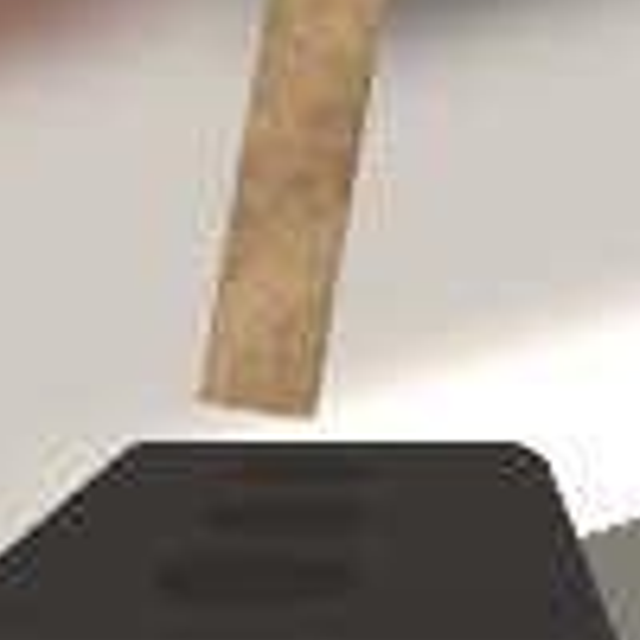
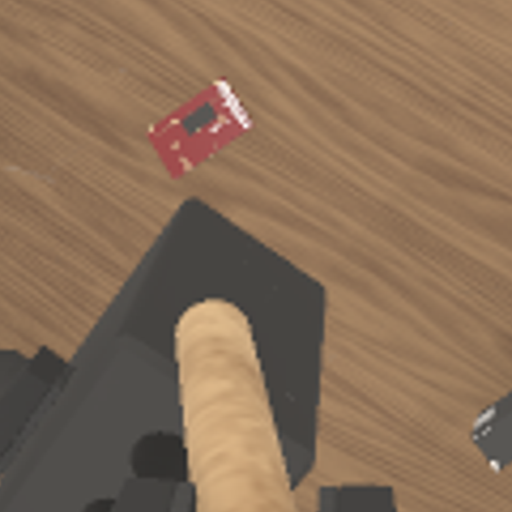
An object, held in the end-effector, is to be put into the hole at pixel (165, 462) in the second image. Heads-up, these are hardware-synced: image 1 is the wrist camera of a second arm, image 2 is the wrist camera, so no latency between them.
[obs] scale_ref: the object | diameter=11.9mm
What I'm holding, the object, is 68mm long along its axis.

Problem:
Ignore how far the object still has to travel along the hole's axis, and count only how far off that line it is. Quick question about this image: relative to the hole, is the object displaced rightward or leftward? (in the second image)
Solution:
It's displaced rightward.

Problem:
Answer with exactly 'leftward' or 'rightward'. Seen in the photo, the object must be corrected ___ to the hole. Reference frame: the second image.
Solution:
leftward

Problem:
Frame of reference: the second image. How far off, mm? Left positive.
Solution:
-1 mm

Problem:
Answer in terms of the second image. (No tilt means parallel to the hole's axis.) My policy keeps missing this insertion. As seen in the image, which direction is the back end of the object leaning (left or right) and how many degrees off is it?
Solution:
Right, 11 degrees

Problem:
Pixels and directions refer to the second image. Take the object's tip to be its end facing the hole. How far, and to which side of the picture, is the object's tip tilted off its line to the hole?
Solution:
11° to the left

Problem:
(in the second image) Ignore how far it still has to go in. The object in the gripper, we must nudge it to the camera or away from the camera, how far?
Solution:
Away from the camera, 27 mm.

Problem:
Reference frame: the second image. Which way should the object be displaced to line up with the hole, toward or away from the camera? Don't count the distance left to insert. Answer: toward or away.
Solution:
away
